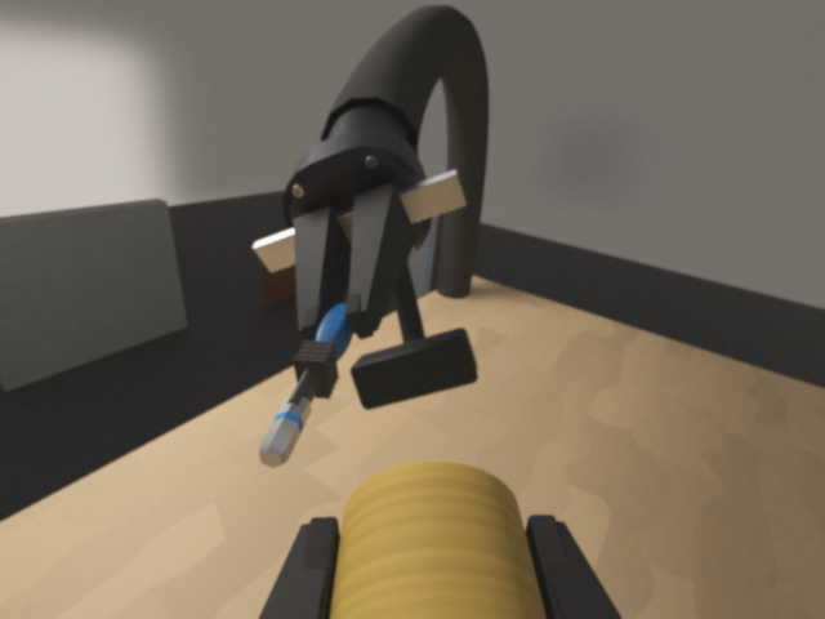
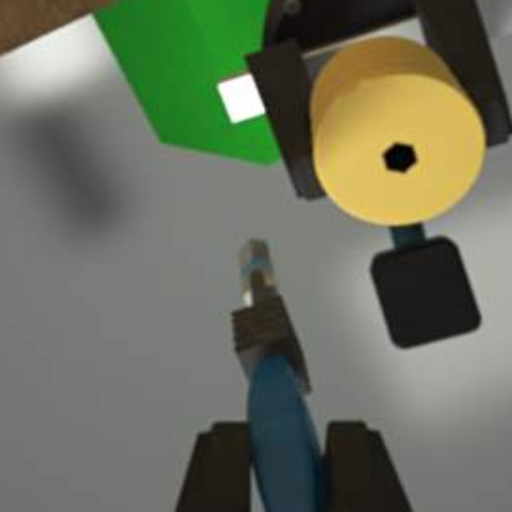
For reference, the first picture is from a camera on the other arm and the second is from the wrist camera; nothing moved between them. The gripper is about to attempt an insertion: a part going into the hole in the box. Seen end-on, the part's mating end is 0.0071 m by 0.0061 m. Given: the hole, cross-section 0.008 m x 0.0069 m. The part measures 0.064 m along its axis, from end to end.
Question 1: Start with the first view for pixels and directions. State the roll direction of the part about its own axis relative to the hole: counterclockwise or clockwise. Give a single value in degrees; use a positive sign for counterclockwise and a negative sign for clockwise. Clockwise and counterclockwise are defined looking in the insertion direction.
-2
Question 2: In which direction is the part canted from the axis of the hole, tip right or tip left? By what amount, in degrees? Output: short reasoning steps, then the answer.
Tip at x=270, y=459
50 mm back along its center line: x=336, y=333
If it were straight, that would be at x=312, y=331
The difference has a component of 23.8 px right
At about 3.19 px/mm, that's 23.8 / 3.19 = 7.5 mm
Its back end leans asin(7.5 / 50) = 9° that way, so its tip points left
Final answer: left, 9°
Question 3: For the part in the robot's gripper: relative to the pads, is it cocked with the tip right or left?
left
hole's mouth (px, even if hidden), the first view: x=429, y=514
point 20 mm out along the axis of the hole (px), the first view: x=425, y=439
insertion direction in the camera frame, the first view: [0.01, 0.52, -0.86]
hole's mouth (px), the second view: x=399, y=157
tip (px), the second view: x=254, y=248
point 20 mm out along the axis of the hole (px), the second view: x=417, y=207
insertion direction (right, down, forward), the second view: [0.02, -0.38, 0.92]
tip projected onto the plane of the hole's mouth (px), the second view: x=256, y=224
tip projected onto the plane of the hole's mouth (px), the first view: x=257, y=498
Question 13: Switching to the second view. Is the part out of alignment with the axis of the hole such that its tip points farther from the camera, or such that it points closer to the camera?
farther
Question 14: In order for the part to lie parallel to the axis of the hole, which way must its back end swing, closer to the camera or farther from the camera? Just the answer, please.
farther
